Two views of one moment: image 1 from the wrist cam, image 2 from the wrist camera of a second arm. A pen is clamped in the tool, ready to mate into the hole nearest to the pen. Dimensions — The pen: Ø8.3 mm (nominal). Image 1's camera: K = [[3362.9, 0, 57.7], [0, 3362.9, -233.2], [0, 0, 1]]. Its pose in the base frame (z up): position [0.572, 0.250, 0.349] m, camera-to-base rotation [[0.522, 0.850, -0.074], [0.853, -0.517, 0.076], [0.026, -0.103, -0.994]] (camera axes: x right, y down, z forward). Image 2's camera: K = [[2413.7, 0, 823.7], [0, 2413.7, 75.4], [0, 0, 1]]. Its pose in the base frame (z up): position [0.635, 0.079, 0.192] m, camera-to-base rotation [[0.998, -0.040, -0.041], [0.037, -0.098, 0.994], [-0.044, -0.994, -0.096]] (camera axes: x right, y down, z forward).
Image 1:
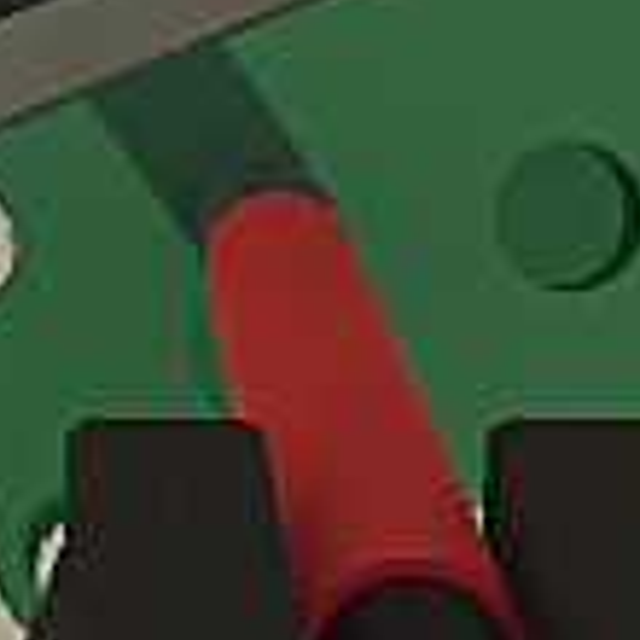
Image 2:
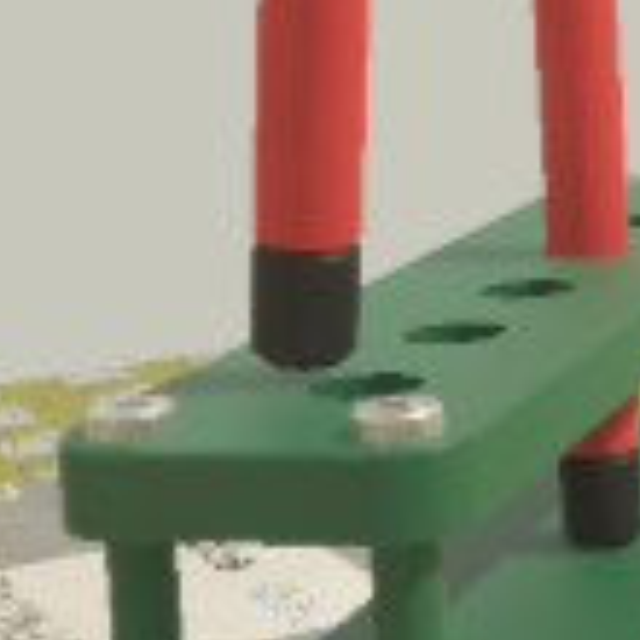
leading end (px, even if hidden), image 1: [266, 230]
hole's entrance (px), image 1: [261, 344]
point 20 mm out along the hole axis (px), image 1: [295, 370]
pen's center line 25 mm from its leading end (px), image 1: [297, 324]
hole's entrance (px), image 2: [365, 386]
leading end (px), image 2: [303, 357]
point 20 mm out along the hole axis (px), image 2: [348, 125]
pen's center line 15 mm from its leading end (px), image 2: [309, 170]
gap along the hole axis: 1.6 mm
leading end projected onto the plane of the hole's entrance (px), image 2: [305, 378]
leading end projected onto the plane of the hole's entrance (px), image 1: [264, 229]
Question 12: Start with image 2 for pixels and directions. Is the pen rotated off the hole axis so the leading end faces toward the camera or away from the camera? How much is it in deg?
7 deg away
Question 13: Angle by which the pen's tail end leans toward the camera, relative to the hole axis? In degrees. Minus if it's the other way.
7
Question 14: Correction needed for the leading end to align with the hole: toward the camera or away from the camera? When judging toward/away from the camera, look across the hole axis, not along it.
toward
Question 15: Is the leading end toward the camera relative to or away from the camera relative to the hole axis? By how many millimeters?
4.9 mm away
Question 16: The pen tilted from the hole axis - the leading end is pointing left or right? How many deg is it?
5 deg left
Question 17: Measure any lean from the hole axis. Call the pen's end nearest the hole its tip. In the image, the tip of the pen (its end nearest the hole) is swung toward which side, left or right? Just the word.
left
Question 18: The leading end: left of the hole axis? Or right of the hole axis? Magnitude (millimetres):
4.5 mm left
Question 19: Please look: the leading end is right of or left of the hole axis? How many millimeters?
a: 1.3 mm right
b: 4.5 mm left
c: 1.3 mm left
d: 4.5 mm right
b
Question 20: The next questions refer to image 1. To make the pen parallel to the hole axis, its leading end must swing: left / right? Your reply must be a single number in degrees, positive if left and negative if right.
1
